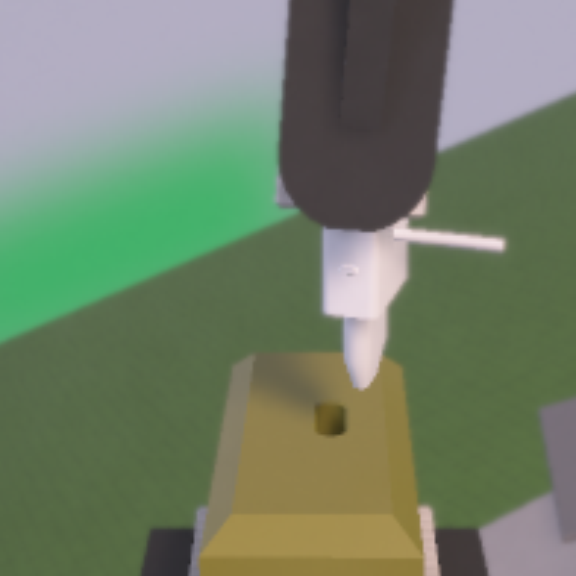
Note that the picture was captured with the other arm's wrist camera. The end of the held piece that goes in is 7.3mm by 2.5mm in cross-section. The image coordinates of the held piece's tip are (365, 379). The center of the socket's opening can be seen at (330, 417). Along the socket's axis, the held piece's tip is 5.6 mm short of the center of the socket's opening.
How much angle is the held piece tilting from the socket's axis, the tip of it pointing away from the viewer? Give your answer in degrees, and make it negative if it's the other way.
3

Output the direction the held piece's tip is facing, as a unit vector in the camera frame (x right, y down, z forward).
[0.00, 0.94, 0.33]

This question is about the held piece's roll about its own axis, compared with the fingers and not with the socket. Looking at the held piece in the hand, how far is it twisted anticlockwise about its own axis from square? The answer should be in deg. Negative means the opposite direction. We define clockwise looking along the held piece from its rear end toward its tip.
-17

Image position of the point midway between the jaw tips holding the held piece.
(348, 186)

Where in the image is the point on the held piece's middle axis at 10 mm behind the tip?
(366, 274)

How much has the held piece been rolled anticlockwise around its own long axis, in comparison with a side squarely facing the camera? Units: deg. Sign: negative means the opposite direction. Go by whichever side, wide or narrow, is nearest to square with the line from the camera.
-15

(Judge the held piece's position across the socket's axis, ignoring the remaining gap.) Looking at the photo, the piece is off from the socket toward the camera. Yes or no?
Yes

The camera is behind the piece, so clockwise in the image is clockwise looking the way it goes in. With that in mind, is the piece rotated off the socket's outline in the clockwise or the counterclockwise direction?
It's rotated off in the clockwise direction.

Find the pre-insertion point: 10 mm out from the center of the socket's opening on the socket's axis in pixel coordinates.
(331, 316)
